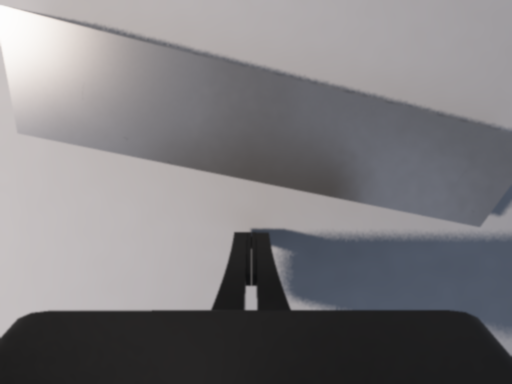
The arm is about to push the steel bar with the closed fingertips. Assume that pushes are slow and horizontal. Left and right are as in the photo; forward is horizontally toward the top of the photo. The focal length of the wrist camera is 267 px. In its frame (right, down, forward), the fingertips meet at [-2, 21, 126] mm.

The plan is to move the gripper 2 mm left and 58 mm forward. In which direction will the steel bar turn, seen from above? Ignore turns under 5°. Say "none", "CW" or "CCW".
CW

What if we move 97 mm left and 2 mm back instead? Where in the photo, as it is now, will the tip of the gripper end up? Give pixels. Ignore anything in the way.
[45, 241]
